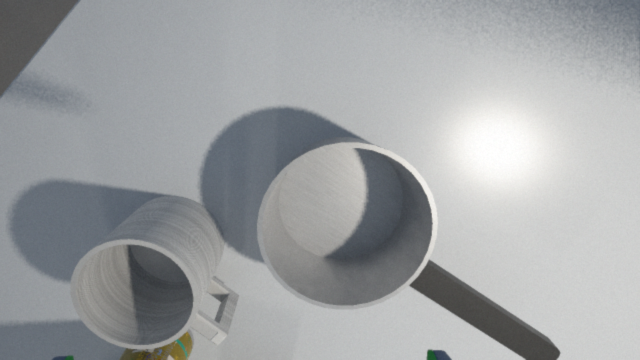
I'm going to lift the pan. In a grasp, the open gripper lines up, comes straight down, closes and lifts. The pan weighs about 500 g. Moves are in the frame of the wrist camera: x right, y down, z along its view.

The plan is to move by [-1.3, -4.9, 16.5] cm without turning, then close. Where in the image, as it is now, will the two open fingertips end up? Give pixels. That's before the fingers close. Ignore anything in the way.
[197, 188] and [348, 188]

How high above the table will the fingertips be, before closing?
4.1 cm

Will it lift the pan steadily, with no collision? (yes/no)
no
